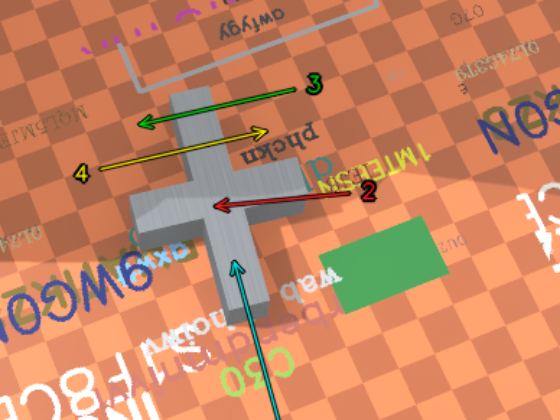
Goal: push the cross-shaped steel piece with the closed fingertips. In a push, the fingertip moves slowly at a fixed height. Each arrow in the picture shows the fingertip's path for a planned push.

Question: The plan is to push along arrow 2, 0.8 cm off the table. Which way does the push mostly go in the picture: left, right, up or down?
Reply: left

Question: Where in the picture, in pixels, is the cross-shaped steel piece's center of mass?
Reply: (217, 204)

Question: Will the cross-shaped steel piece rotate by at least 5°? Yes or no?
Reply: No
